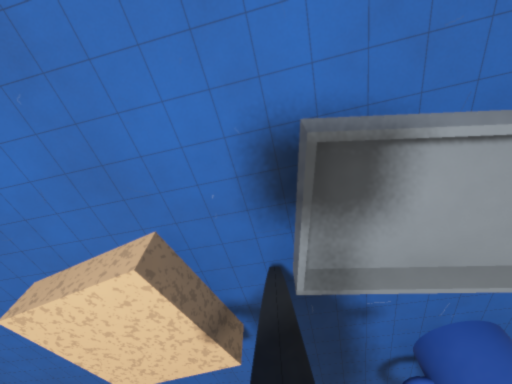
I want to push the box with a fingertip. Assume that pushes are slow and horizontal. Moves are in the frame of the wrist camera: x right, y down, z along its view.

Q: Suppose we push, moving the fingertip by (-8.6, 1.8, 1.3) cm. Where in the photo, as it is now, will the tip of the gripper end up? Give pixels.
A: (148, 289)

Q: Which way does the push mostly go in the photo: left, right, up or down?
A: left

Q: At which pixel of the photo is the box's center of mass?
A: (137, 323)

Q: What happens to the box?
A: It slides, and turns counterclockwise by about 15° (seen from above).
